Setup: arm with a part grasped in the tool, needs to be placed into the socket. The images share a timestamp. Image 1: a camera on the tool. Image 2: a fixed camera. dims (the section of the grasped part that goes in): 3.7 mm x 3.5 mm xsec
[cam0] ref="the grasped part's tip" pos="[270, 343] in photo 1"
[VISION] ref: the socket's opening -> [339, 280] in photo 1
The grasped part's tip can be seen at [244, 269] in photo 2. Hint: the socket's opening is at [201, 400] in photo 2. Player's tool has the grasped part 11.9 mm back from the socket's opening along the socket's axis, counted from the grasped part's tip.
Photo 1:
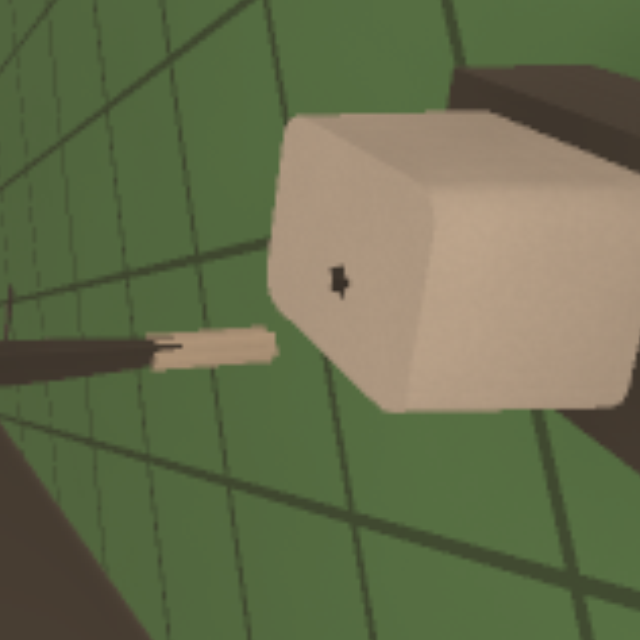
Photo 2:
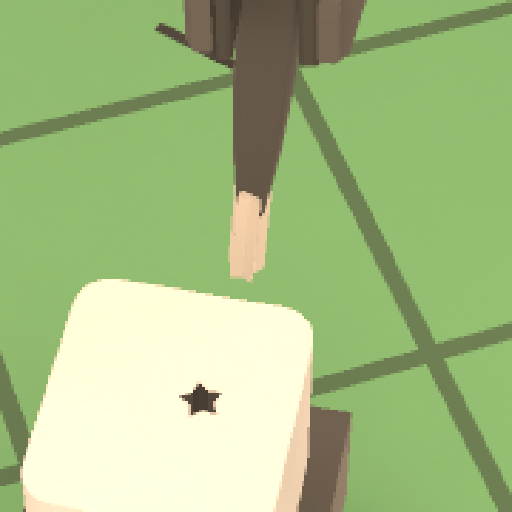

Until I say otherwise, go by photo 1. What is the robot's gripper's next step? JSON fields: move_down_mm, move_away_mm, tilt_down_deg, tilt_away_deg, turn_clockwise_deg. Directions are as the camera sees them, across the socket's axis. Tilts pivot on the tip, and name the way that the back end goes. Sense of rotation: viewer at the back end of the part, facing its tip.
{"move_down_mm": -6.6, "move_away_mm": 6.2, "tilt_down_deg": -3, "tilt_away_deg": -1, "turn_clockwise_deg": -21}
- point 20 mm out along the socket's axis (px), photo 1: [164, 284]
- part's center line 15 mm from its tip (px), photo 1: [130, 354]
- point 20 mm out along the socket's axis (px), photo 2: [199, 282]
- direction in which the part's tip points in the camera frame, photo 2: [-0.06, 0.65, 0.75]
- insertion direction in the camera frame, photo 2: [0.00, 0.65, 0.76]
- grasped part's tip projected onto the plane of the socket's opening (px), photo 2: [243, 338]
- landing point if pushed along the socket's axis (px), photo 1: [381, 341]
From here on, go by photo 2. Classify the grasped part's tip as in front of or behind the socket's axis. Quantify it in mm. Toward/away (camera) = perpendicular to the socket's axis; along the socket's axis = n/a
7.9 mm behind
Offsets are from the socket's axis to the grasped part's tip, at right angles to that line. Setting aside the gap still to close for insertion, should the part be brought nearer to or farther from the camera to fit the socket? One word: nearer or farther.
nearer
